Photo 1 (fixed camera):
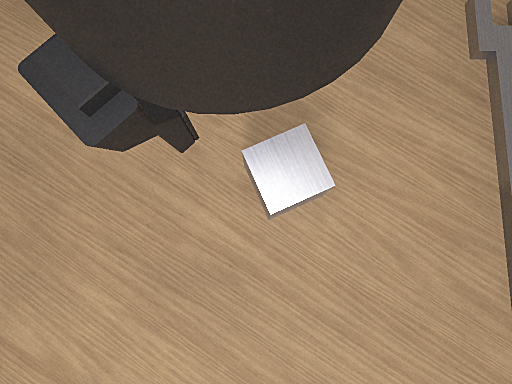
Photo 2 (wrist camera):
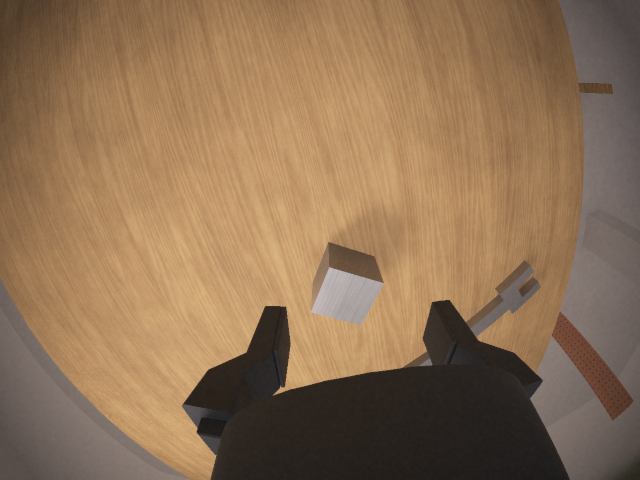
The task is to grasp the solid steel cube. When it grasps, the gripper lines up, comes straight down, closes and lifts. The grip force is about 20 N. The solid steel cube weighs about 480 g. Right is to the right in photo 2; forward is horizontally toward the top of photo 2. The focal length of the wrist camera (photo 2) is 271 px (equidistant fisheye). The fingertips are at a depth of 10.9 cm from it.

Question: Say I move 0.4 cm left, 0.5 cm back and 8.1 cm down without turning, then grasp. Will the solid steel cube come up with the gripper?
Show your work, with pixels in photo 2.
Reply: Open fingertips: (297, 251) and (383, 250)
Their height above the table: 2.5 cm
Way in: clear.
The fingers overlap it by 1.5 cm from their tips.
They meet a corner or a slope.
That's too steep for friction to hold.
Answer: No.
